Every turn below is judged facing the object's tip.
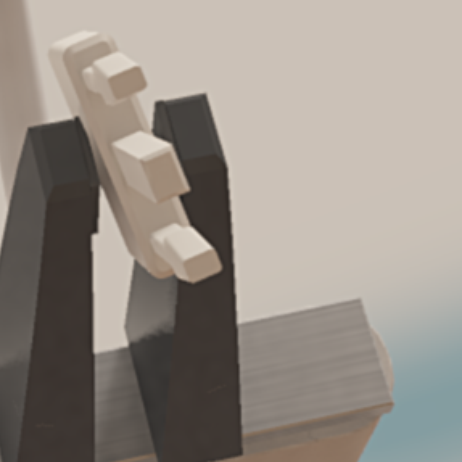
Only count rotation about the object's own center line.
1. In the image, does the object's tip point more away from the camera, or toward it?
toward
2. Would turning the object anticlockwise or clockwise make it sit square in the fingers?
clockwise
